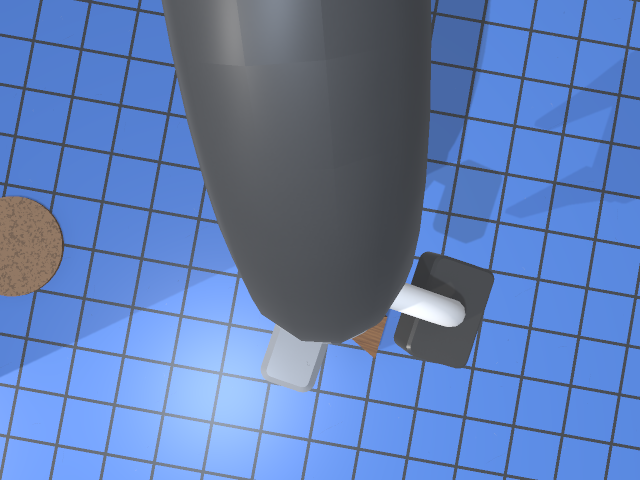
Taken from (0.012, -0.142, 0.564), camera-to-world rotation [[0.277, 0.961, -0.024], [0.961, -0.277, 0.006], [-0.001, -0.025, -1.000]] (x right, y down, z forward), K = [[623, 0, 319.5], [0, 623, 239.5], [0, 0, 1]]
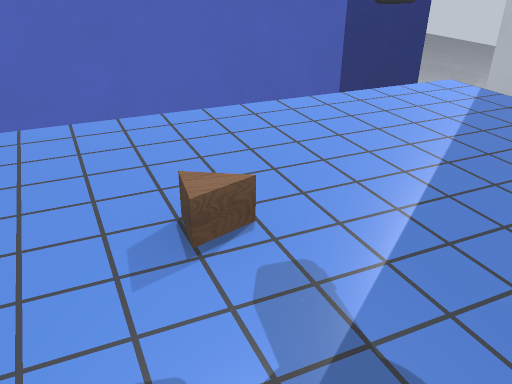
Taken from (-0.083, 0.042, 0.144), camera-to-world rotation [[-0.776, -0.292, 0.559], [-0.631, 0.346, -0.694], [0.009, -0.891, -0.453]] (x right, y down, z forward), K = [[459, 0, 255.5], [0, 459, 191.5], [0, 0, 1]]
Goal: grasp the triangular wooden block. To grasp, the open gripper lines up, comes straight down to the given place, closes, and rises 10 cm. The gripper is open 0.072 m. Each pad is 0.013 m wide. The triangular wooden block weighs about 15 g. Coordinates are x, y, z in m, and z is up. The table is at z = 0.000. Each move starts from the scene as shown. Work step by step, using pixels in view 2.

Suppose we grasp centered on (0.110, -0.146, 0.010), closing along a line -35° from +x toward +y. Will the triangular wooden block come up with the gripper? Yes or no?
Open fingertips: (197, 167) and (217, 216)
Their height above the table: 0.010 m
Way in: a finger hits the triangular wooden block at (208, 186).
Answer: No

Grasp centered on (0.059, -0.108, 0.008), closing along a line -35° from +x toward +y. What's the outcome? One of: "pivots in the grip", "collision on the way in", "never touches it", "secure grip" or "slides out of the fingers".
Open fingertips: (213, 211) and (243, 285)
Their height above the table: 0.008 m
Way in: a finger hits the triangular wooden block at (220, 174).
Answer: collision on the way in

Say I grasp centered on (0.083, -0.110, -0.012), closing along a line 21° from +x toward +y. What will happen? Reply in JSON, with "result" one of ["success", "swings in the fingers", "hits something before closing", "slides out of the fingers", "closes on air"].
Open fingertips: (143, 245) and (255, 269)
Their height above the table: -0.012 m
Way in: a finger hits the table at (263, 247).
Answer: {"result": "hits something before closing"}
